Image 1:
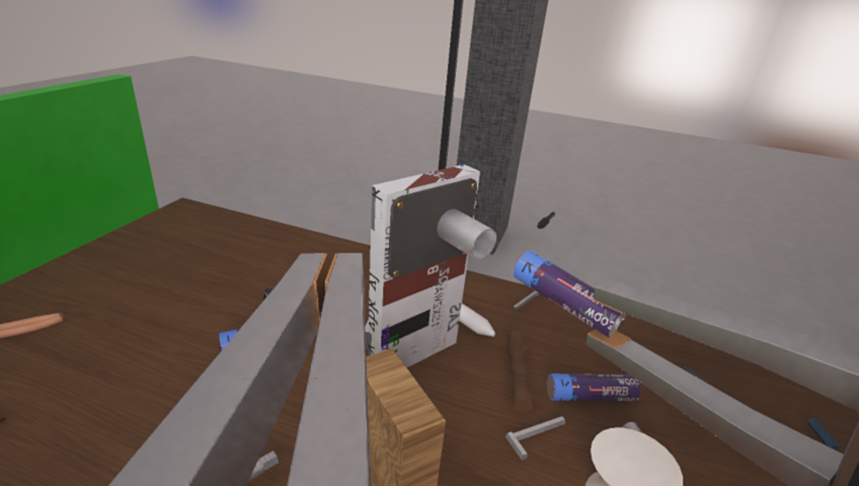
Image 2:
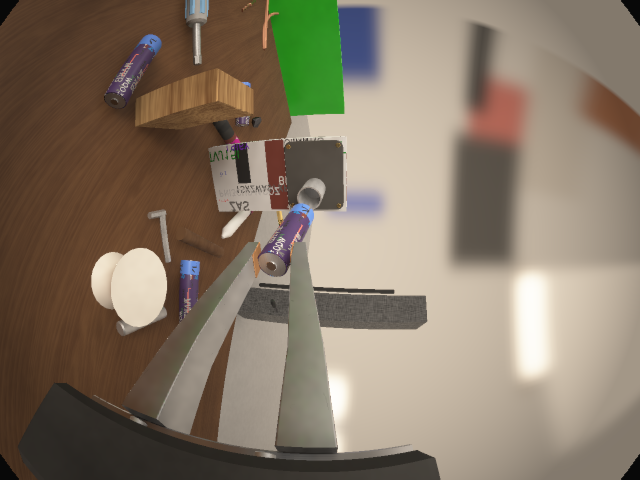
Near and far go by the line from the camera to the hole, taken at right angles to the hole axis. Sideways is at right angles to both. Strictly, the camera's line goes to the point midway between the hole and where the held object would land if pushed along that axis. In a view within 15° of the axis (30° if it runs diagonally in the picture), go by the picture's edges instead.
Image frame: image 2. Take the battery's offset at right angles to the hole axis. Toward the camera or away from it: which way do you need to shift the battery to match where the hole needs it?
Toward

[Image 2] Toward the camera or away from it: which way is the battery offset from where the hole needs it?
Away

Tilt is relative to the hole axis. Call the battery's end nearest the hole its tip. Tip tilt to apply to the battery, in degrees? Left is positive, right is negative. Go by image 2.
+2°

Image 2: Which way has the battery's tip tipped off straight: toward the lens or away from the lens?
Toward the lens, by 8°.

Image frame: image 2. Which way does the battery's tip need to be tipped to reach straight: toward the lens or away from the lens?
Away from the lens, by 8°.

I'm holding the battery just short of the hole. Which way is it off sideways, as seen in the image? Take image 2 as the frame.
Right.

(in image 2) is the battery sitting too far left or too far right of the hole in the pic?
too far right
